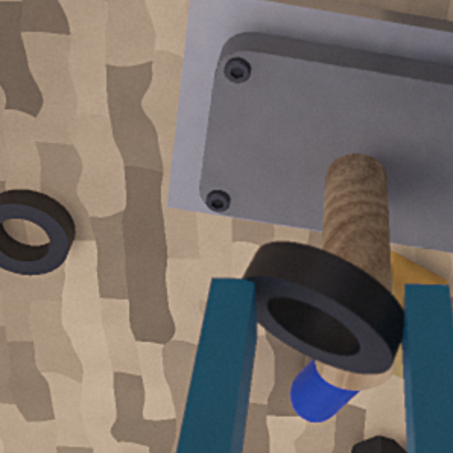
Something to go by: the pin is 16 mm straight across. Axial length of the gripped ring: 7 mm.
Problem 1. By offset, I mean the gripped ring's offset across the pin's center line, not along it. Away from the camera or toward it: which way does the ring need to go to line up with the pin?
away
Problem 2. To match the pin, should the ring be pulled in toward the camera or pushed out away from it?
Pushed out
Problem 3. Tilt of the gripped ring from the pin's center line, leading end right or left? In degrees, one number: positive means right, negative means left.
22
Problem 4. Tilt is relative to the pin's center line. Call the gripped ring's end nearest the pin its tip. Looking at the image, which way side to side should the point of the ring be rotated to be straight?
Left
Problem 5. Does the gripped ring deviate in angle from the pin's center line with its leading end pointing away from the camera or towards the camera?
Towards
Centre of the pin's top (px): (355, 363)
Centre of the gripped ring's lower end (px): (329, 290)
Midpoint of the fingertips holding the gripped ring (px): (329, 306)
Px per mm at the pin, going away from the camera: 3.4
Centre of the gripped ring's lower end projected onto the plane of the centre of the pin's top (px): (332, 232)
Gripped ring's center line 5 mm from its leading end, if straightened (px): (328, 314)
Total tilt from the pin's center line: 29 deg
